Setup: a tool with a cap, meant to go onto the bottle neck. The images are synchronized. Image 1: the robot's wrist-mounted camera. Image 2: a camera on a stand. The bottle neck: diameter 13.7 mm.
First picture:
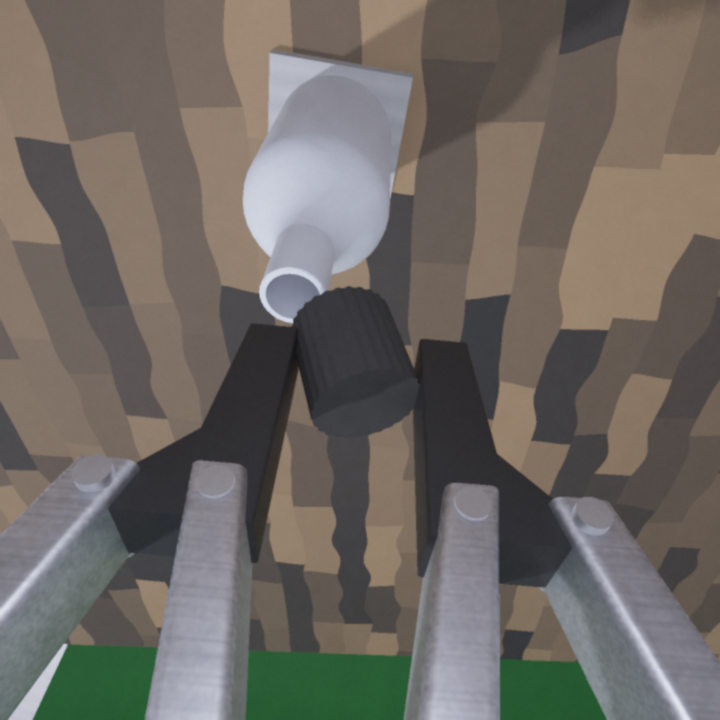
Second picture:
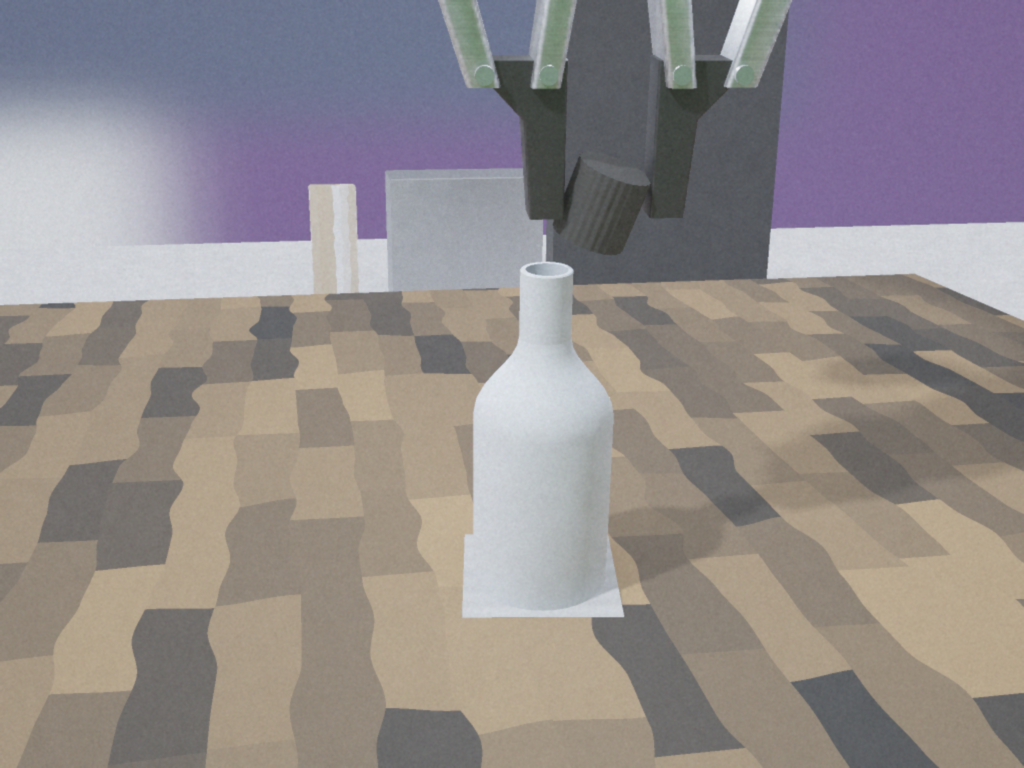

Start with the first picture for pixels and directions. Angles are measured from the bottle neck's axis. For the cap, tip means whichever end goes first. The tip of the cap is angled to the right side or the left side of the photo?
It is angled to the left side.
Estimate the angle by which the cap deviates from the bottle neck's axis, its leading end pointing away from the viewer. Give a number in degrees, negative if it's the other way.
-5
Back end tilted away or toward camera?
away
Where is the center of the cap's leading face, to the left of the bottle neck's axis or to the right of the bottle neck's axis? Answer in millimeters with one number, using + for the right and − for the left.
10.2
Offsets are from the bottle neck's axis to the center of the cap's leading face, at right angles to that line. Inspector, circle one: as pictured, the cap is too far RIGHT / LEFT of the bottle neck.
Right
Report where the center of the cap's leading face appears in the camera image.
[341, 324]
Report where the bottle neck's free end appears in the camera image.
[293, 297]
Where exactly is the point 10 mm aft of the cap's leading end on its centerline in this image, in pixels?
[353, 364]
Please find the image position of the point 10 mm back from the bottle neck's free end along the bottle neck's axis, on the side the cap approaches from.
[285, 327]
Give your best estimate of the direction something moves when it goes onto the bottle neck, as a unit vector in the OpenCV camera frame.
[0.05, -0.67, 0.74]
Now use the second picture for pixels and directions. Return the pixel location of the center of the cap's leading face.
[587, 237]
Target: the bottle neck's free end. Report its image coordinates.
[546, 269]
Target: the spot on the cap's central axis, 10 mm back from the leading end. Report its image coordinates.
[602, 201]
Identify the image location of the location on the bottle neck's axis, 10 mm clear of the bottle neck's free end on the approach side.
[547, 231]
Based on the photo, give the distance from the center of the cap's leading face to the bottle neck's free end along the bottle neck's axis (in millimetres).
8.3 mm
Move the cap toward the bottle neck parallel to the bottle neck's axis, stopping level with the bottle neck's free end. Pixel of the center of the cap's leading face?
[586, 268]
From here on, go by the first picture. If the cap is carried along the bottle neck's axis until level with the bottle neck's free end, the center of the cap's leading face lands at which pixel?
[344, 299]
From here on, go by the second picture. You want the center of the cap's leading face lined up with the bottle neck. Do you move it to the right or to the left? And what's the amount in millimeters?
Left, 10.2 mm
